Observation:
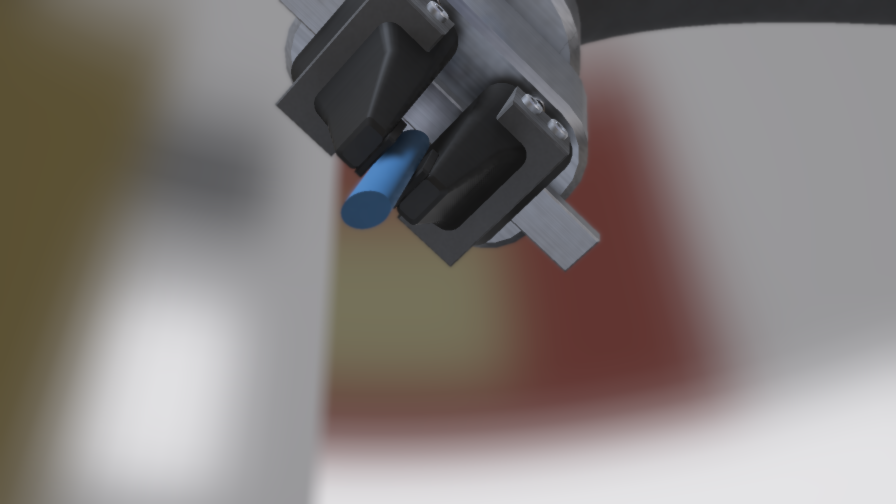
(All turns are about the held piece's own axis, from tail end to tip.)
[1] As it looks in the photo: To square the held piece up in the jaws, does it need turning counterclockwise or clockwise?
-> counterclockwise

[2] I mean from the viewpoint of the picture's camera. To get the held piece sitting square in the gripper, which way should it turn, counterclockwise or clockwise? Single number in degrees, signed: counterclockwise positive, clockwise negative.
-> 24

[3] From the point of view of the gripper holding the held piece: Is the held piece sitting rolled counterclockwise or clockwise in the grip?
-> counterclockwise
